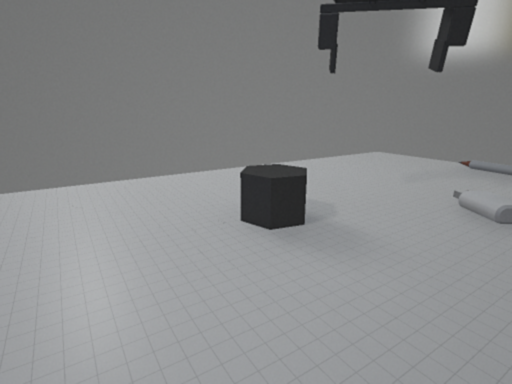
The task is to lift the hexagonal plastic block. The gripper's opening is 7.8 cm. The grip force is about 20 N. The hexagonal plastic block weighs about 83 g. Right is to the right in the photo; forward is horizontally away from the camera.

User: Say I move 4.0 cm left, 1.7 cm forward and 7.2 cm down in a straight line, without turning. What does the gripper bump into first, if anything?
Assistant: Nothing
